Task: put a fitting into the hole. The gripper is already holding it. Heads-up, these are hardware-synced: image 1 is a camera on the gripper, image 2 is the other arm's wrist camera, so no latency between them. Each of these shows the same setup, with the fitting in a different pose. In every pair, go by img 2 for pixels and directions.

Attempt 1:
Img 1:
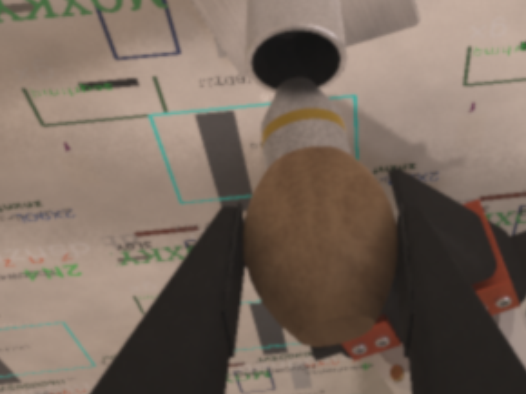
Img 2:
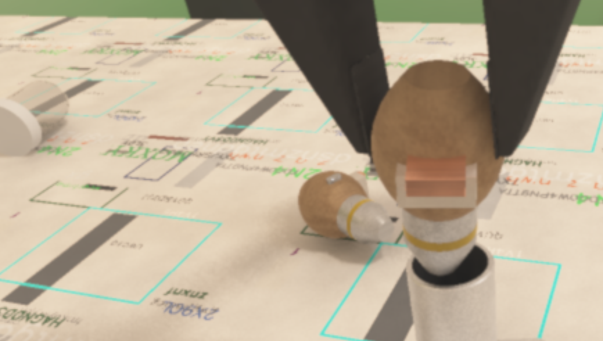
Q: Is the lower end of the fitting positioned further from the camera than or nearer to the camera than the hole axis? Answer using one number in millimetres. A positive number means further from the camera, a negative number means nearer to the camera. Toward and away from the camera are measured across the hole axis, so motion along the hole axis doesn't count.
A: -4.5

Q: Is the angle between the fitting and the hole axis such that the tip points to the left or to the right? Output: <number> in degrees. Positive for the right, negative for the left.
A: -3

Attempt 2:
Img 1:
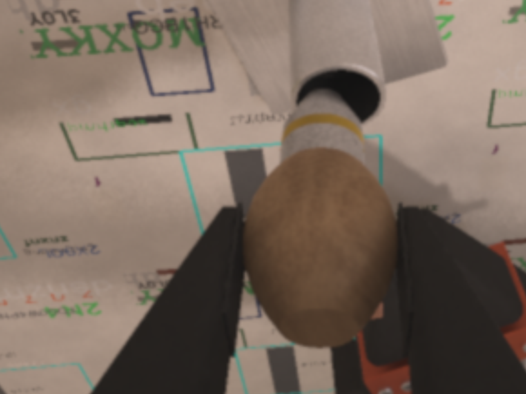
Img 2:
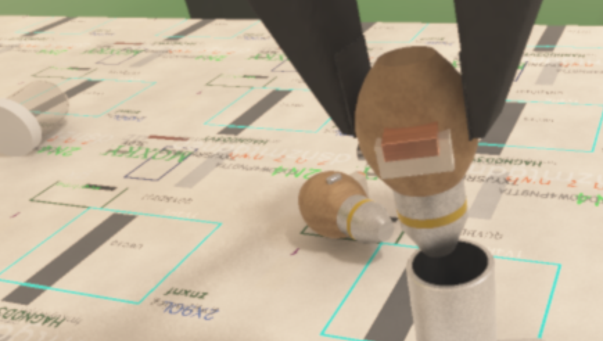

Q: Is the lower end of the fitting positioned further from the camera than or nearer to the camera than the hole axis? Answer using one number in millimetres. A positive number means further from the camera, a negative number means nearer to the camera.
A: +3.5

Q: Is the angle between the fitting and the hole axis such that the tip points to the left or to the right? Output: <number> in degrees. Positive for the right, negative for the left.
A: +4

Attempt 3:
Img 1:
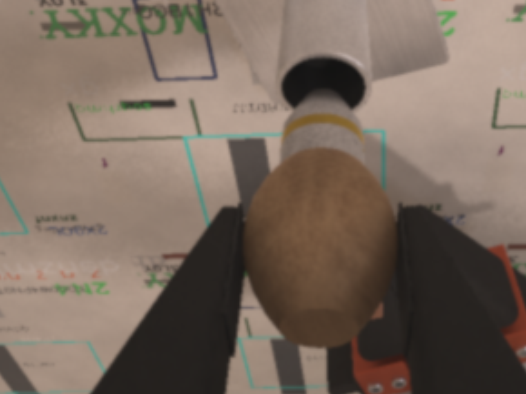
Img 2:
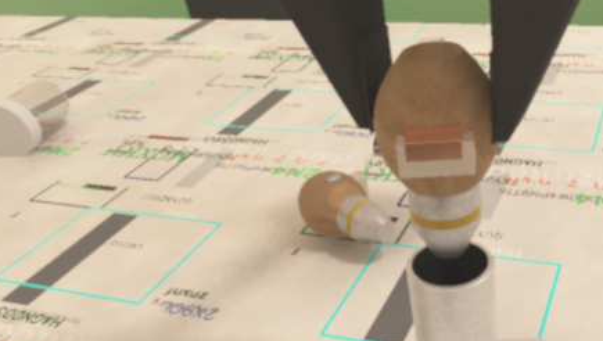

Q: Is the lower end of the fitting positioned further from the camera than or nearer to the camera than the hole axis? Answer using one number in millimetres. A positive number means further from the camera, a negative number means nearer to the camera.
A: 0.0

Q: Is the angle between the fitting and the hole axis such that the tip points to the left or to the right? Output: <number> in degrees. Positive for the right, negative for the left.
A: 0

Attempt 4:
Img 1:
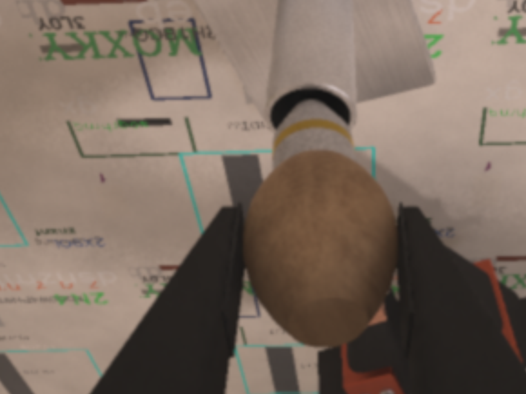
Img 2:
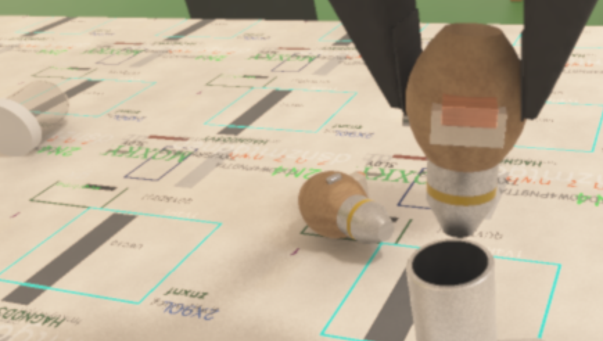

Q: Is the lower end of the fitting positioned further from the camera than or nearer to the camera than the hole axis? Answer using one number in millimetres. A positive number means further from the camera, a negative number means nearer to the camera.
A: +6.2

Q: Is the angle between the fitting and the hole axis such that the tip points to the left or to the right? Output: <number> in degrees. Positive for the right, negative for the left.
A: -7
